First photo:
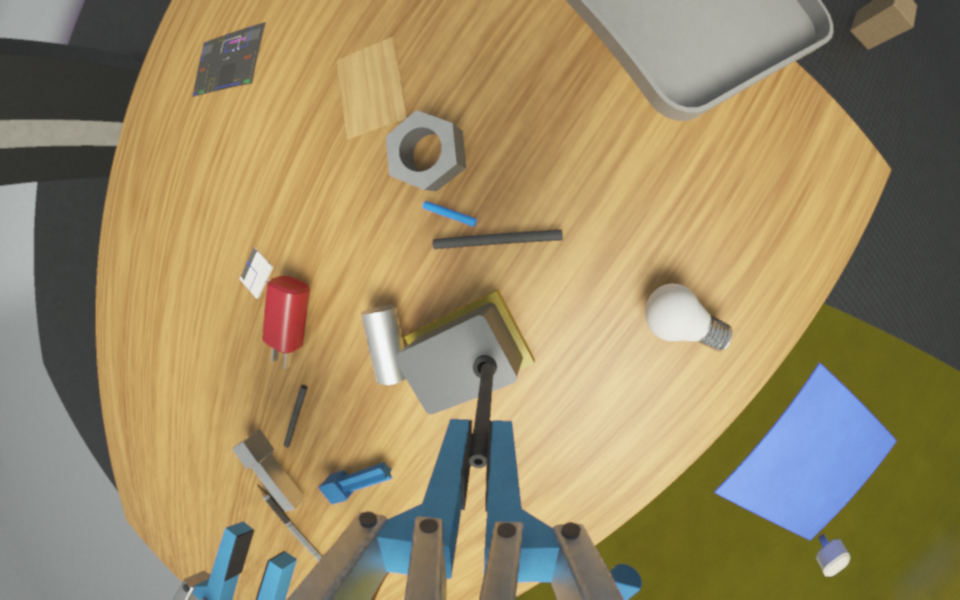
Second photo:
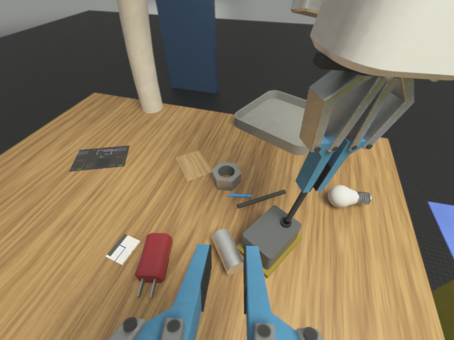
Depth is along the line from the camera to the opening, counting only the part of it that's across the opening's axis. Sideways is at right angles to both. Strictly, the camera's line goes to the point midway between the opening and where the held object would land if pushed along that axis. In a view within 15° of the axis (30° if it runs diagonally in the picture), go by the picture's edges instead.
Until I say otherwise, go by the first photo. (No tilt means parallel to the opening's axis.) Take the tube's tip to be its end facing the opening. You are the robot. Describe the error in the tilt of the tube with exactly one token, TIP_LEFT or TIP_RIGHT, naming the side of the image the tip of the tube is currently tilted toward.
TIP_LEFT
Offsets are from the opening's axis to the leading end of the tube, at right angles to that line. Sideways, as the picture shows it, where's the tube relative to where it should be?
Too far right
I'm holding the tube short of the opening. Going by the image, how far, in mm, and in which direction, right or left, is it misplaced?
1.6 mm, right
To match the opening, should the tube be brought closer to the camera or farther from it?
Farther
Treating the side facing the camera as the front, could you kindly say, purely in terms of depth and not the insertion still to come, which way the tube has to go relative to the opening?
Toward the back
